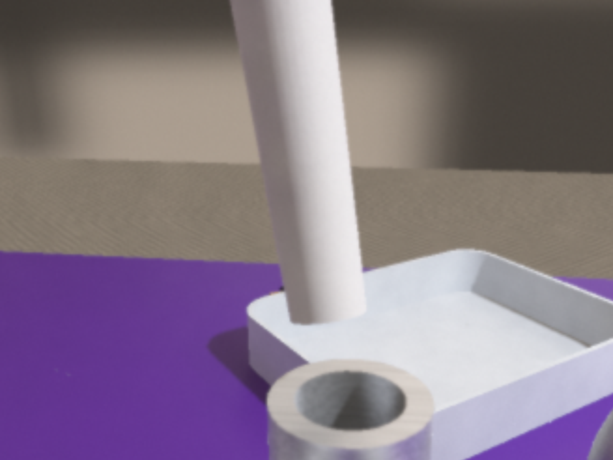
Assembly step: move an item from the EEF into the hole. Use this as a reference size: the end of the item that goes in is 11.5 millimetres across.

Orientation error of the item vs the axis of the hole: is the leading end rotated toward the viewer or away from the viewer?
toward

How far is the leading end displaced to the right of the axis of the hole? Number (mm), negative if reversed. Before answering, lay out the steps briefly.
Leading end at (328, 315), hole at (350, 398)
Gap along the axis ≈ 9.1 mm
Pushed straight in, it lands at (327, 381)
Its miss has a component of 22.5 px to the left
Scale that way ≈ 8.22 px/mm
Offset = 22.5 / 8.22 = 2.7 mm
Answer: -2.7

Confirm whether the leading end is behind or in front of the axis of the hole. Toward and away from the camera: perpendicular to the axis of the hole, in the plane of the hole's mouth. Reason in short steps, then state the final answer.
Leading end at (328, 315), hole at (350, 398)
Gap along the axis ≈ 9.1 mm
Pushed straight in, it lands at (327, 381)
Its miss has a component of 17.0 px away from the viewer
Scale that way ≈ 4.3 px/mm
Offset = 17.0 / 4.3 = 4.0 mm
Answer: behind

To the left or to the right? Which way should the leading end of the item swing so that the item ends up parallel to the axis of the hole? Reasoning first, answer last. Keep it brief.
Leading end at (328, 315)
30 mm back along its center line: (289, 56)
If it were straight, that would be at (328, 49)
The difference has a component of 42.9 px to the left
At about 9.31 px/mm, that's 42.9 / 9.31 = 4.6 mm
Its rear end leans asin(4.6 / 30) = 9° that way, so its leading end points to the right
Answer: left

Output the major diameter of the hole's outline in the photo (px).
112

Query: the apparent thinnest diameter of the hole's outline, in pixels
60

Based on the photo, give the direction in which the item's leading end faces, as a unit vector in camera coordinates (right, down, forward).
[0.15, 0.98, 0.16]

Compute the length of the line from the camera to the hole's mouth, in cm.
8.4 cm

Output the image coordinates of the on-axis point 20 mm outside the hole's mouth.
(353, 239)

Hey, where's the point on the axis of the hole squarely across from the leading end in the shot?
(351, 330)

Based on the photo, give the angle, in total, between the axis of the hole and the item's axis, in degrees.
16
